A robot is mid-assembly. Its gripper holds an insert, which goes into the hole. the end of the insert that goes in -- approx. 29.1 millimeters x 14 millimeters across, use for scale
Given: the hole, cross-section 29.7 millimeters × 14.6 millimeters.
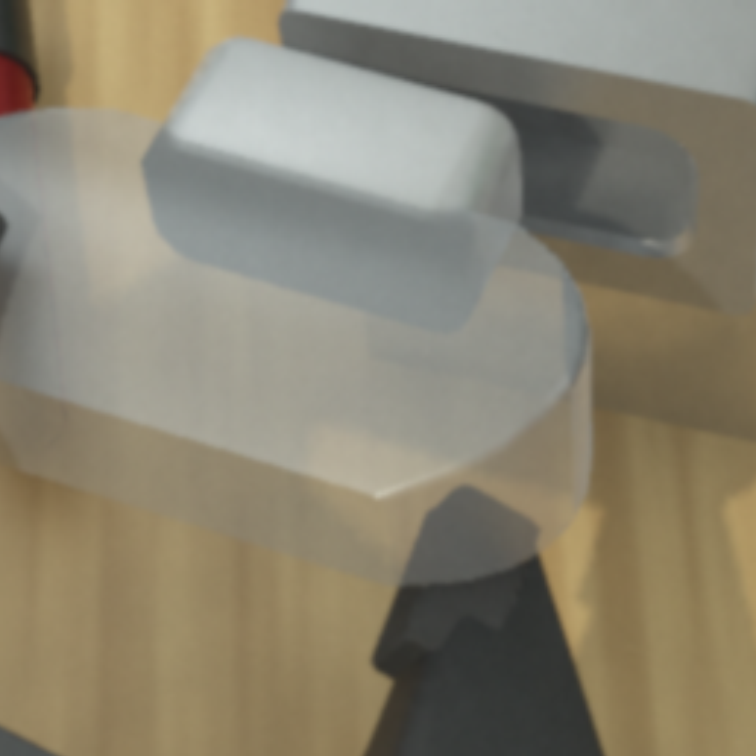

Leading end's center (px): [369, 125]
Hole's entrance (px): [523, 168]
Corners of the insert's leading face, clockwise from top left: [213, 27], [516, 112], [521, 221], [232, 138]
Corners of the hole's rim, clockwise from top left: [355, 75], [688, 143], [685, 257], [369, 191]
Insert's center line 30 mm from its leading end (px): [224, 386]
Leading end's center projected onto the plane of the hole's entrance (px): [383, 93]
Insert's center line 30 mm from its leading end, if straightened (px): [254, 395]

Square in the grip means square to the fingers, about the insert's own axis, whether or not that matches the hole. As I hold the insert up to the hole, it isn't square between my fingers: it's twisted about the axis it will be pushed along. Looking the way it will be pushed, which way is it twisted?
Counterclockwise

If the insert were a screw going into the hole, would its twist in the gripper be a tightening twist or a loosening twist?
It would be a loosening twist of 31 degrees.

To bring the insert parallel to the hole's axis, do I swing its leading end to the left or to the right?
Left

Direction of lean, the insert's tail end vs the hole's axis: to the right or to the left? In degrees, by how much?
Left, 5 degrees

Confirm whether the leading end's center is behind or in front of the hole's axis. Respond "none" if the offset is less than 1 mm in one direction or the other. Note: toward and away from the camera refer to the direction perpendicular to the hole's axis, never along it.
In front

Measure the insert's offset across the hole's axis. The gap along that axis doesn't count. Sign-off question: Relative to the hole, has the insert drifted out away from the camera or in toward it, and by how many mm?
In toward the camera, 1.6 mm
